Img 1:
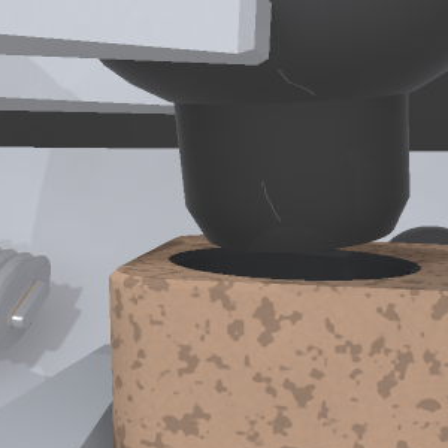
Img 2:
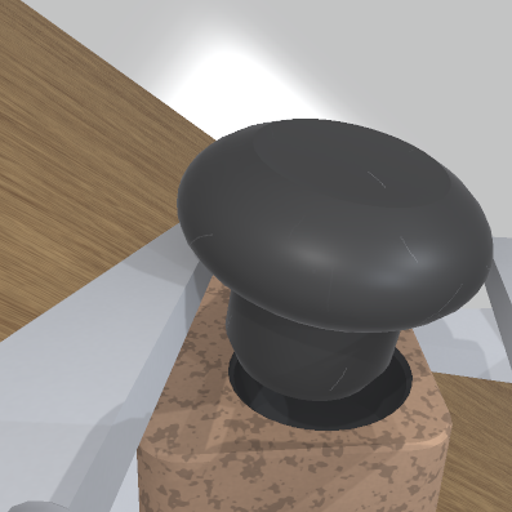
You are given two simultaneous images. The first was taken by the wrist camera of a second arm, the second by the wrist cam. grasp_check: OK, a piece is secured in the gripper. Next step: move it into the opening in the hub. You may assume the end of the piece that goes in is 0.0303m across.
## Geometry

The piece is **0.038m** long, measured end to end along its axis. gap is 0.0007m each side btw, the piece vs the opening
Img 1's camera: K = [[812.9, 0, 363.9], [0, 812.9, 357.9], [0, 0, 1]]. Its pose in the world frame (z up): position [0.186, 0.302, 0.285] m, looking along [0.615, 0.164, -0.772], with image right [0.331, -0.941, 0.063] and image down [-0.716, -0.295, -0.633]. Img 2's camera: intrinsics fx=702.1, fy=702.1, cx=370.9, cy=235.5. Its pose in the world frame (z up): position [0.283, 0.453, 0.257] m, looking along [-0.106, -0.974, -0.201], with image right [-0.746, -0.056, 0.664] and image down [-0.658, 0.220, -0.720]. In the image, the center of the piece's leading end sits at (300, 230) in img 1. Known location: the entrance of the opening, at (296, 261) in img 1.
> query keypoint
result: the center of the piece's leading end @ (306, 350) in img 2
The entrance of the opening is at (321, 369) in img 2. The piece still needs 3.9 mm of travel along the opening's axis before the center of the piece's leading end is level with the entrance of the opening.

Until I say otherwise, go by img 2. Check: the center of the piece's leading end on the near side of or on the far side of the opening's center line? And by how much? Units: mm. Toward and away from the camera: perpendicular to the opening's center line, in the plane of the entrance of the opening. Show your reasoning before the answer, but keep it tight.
Img 2: leading end at (306, 350), opening at (321, 369)
Img 1: leading end at (300, 230), opening at (296, 261)
Let g be the gap along the axis, d the offset away from img 2's camera, and s the offset to the right in img 2
s ≈ -3.0 mm
In img 2 it looks 3.0 mm out along the axis: 0.81 g + 0.58 d + 0.01 s = 3.0
In img 1 it looks 0.5 mm across the axis (right is positive): 0.98 d - 0.21 s = 0.5
Solving: g = 3.8 mm, d = -0.1 mm
Final answer: near side, 0.1 mm
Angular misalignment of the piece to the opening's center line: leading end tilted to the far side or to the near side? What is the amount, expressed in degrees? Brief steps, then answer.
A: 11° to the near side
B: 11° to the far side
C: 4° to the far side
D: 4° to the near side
Leading end at (306, 350)
30 mm back along its center line: (342, 206)
If it were straight, that would be at (318, 197)
The difference has a component of 4.7 px to the near side
At about 2.32 px/mm, that's 4.7 / 2.32 = 2.0 mm
Its back end leans asin(2.0 / 30) = 4° that way, so its leading end points to the far side
Final answer: C
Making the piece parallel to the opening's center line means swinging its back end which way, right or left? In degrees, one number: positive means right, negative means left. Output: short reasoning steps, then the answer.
Leading end at (306, 350)
30 mm back along its center line: (342, 206)
If it were straight, that would be at (318, 197)
The difference has a component of 24.4 px right
At about 6.17 px/mm, that's 24.4 / 6.17 = 4.0 mm
Its back end leans asin(4.0 / 30) = 8° that way, so its leading end points left
Final answer: -8
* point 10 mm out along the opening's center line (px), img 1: (298, 185)
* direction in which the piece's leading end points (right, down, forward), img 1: [0.04, 0.93, 0.36]
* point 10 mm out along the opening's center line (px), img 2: (325, 322)
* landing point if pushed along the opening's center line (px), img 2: (304, 368)
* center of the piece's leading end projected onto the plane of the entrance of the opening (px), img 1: (300, 258)
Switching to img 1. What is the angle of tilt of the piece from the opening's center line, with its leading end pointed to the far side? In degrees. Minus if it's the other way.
7
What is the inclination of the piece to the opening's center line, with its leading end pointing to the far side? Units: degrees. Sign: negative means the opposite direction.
7
